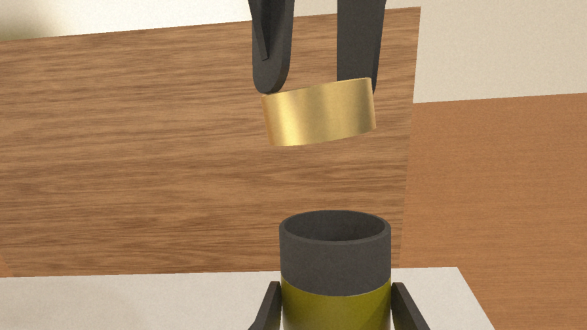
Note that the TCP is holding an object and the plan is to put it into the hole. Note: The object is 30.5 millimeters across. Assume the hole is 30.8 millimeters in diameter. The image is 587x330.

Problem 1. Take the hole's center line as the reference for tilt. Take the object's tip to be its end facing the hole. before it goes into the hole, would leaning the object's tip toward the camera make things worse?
no

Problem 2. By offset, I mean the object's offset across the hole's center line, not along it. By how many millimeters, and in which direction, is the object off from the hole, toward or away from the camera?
4.4 mm toward the camera

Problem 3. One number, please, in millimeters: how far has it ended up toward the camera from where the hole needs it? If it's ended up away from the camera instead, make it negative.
+4.4 mm

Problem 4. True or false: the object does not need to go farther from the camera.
False

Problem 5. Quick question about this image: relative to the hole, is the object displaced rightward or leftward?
It's displaced leftward.

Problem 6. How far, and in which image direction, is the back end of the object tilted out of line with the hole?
7° to the left

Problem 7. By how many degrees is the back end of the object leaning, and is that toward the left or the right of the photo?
7°, toward the left.

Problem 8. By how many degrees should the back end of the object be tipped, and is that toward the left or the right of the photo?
7°, toward the right.
